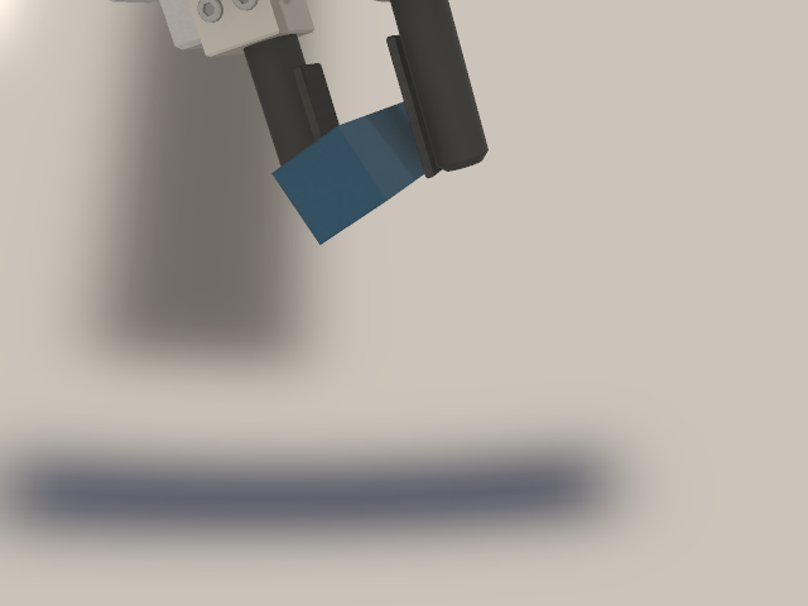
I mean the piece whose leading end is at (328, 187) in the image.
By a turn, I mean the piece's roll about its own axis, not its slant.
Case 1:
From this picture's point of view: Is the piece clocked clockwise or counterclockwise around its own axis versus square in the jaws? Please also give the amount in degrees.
18 degrees counterclockwise
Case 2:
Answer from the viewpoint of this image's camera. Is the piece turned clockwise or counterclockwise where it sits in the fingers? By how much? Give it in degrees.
18 degrees counterclockwise
